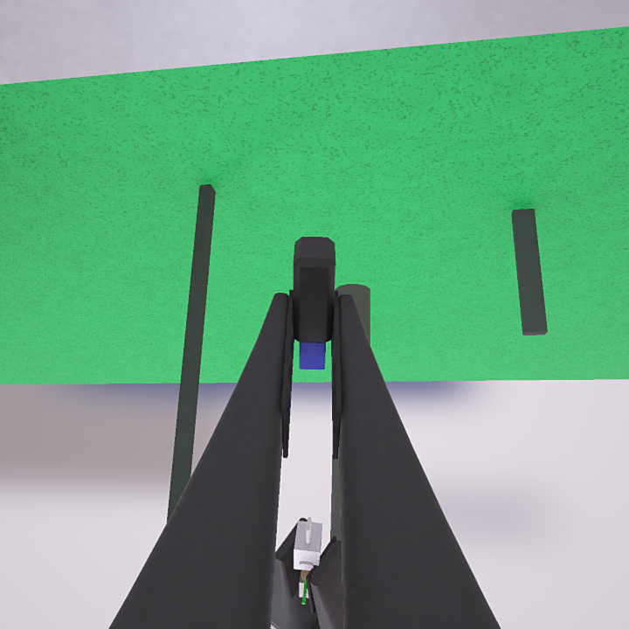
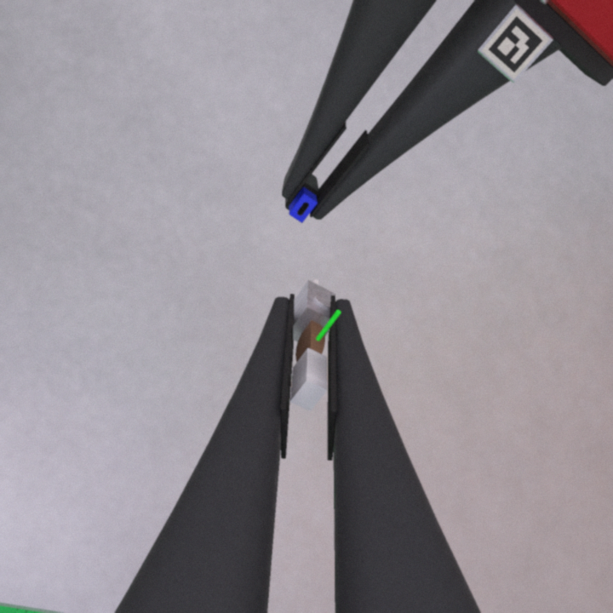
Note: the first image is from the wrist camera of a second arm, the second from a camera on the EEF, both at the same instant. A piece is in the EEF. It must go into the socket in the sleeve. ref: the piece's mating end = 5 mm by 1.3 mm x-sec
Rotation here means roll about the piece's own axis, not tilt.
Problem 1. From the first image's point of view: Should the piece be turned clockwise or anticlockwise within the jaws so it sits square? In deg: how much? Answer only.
Clockwise, 29°
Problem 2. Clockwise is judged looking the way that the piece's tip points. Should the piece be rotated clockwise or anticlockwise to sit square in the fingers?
Anticlockwise
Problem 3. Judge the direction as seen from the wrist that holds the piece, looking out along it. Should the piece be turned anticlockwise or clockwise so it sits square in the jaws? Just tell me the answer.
Anticlockwise
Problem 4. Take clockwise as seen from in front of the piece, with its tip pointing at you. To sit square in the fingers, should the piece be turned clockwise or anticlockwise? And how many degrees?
Clockwise, 29°
